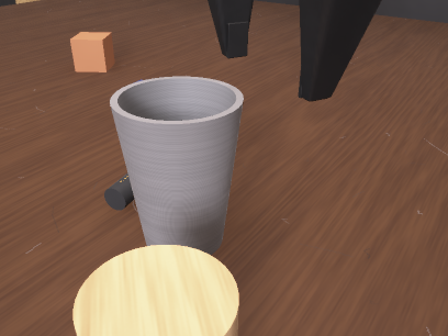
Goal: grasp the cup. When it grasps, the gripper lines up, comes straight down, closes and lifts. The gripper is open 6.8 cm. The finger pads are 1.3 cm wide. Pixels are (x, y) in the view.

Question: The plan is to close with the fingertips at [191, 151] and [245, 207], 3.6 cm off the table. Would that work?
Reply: Yes.
